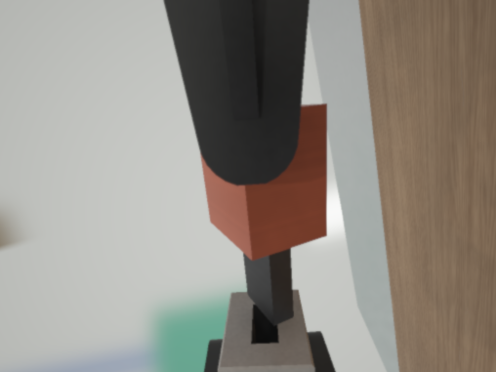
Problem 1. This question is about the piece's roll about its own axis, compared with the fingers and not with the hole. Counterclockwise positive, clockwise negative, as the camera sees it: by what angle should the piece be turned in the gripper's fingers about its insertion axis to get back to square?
-28°
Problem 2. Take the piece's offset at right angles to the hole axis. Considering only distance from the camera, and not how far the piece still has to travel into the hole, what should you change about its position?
Move it closer to the camera
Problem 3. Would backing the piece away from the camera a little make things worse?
Yes
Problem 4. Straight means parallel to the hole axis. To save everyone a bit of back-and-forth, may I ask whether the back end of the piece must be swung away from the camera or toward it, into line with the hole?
Away
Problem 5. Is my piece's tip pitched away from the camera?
Yes.
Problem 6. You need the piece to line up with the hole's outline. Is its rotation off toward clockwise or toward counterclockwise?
It's off toward counterclockwise.
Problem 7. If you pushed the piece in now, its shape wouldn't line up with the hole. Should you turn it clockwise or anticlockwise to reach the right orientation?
Turn it clockwise.
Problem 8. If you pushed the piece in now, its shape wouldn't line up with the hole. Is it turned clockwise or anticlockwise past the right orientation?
It's turned anticlockwise past it.
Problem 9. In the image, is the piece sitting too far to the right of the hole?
Yes
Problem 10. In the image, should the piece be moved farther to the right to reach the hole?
No
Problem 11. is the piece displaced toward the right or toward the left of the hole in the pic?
toward the right
